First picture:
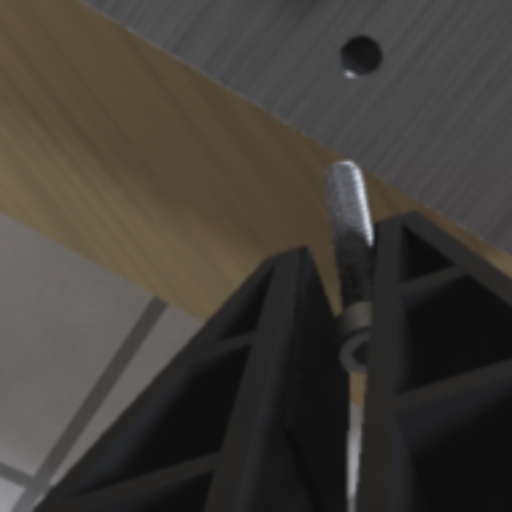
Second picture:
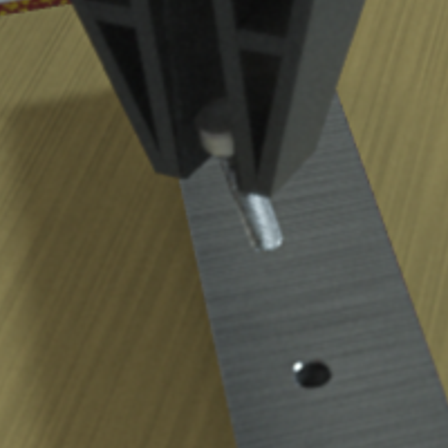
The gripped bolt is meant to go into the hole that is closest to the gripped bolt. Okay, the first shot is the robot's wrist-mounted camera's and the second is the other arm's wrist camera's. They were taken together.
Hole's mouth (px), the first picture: (361, 57)
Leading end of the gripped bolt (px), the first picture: (342, 175)
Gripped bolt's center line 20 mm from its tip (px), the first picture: (366, 328)
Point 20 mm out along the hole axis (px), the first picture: (373, 144)
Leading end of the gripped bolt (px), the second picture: (266, 239)
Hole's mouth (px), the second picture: (312, 373)
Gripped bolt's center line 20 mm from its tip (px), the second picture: (227, 133)
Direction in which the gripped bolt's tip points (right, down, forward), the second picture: [0.11, 0.52, 0.85]
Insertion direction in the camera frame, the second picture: [0.03, 0.67, 0.74]
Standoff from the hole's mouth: 23.6 mm
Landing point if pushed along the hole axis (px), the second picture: (287, 368)
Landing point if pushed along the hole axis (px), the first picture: (332, 68)
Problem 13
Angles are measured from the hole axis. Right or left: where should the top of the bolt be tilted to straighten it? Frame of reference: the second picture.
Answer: right
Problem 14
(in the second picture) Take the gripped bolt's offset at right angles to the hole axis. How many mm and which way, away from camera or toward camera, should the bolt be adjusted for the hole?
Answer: 1.7 mm toward the camera.
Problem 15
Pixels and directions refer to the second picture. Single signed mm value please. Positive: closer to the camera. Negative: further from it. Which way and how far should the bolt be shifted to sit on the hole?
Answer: 1.7
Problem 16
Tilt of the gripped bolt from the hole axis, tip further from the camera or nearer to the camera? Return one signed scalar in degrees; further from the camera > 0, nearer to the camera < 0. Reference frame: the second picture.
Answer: +10
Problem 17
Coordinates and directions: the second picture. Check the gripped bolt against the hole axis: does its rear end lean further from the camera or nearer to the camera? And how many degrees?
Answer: Nearer, 10°
